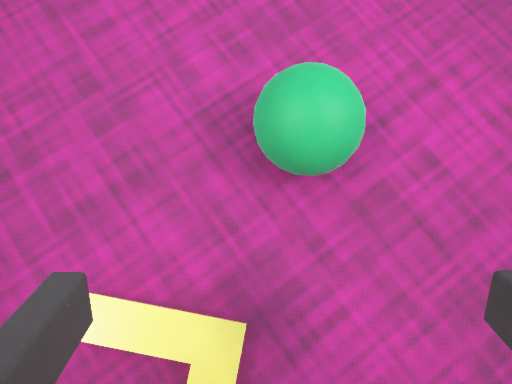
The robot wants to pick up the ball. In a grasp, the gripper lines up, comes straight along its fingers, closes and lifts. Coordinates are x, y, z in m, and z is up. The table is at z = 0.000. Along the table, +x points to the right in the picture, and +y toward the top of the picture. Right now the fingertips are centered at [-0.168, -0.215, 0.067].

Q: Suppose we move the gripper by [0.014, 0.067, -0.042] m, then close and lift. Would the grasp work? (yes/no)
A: yes

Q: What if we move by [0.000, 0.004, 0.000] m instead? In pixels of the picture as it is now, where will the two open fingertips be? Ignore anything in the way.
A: [92, 282] and [484, 281]

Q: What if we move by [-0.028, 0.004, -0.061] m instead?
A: [80, 292] and [335, 291]
